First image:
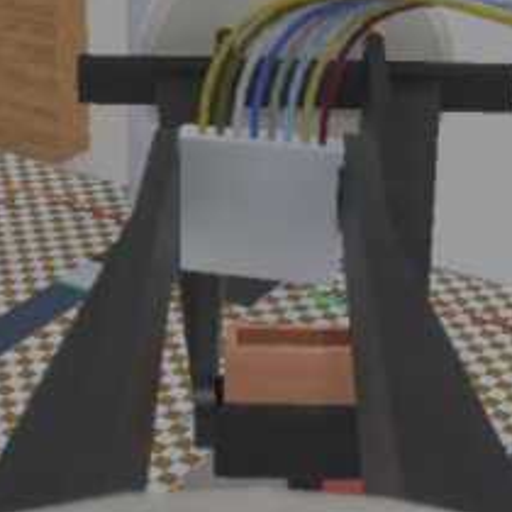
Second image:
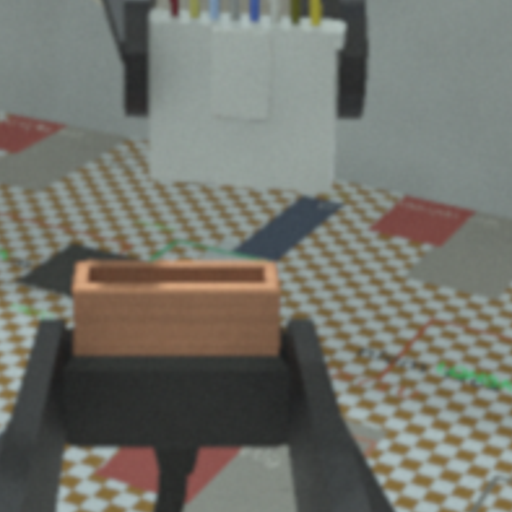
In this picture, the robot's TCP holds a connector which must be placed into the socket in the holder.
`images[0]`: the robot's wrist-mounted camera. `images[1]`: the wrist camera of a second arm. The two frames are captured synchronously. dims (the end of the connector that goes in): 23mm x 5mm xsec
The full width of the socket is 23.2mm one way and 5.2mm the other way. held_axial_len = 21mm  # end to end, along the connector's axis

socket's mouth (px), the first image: (311, 337)
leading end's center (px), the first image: (259, 271)
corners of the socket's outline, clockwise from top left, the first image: (237, 327), (385, 330), (387, 347), (236, 344)
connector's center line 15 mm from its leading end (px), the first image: (261, 179)
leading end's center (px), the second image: (242, 180)
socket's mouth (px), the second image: (176, 274)
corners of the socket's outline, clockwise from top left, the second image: (88, 266), (264, 266), (266, 283), (86, 283)
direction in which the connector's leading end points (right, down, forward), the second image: [0.00, 0.87, 0.50]
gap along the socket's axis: 12.4 mm
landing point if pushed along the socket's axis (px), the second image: (240, 267)
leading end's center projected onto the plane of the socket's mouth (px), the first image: (257, 343)
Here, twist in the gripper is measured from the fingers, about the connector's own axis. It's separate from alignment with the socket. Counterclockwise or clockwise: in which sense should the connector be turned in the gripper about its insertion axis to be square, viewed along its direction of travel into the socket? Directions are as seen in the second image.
Counterclockwise
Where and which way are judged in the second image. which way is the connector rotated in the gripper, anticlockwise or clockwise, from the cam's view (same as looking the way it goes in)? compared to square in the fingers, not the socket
clockwise
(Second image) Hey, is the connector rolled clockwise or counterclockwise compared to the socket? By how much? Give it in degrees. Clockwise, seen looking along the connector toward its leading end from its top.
11 degrees clockwise
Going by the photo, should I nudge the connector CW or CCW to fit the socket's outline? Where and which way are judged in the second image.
Nudge it 11° CCW.
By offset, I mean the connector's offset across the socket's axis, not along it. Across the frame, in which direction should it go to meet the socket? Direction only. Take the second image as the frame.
left
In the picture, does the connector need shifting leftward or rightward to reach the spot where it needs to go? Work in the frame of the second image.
It needs shifting leftward.
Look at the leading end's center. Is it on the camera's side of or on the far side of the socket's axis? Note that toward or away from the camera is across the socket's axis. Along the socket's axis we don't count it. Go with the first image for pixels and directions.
camera's side
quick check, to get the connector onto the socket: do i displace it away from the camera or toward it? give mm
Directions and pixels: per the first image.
away from the camera, 2.3 mm
